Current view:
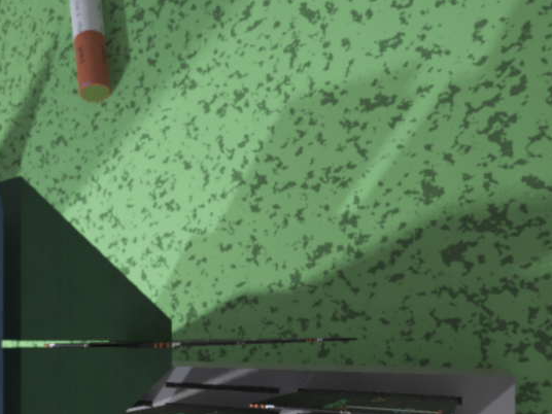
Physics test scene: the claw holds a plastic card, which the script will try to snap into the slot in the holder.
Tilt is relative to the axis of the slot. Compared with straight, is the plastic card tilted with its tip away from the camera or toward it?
It's tilted with its tip toward the camera.
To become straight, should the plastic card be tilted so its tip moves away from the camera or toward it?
It should be tilted so its tip moves away from the camera.
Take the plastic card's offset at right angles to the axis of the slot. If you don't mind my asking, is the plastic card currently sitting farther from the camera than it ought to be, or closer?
closer
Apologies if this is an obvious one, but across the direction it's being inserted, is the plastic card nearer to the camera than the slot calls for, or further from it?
nearer
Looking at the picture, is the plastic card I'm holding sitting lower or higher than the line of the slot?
higher
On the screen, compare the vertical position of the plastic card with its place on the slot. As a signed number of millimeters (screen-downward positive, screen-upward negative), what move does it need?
+16.8 mm
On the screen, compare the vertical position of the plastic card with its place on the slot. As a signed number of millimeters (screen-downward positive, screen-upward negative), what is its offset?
-16.8 mm
